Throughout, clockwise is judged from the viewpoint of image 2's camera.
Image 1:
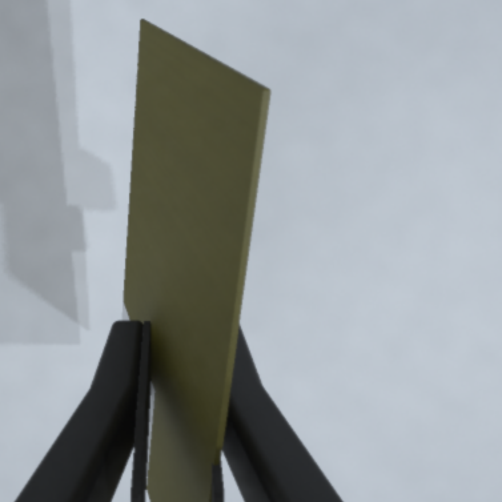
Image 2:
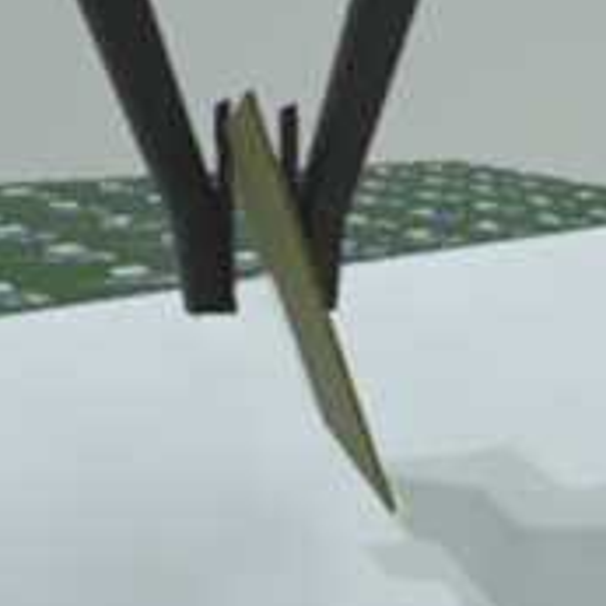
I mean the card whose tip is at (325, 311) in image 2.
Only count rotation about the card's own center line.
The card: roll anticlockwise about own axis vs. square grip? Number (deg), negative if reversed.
17
